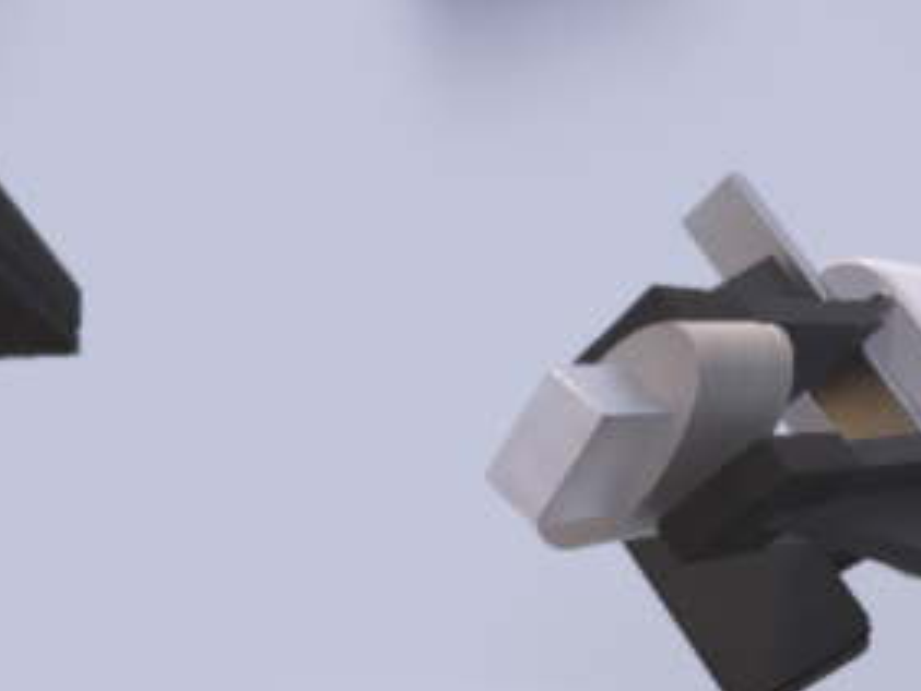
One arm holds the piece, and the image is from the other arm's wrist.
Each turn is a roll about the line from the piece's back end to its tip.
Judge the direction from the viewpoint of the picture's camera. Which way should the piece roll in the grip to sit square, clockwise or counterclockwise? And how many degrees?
Clockwise, 14°
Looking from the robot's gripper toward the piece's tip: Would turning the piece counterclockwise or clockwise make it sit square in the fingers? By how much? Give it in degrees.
Counterclockwise, 14°
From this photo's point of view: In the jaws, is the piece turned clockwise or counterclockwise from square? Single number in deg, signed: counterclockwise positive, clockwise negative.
14
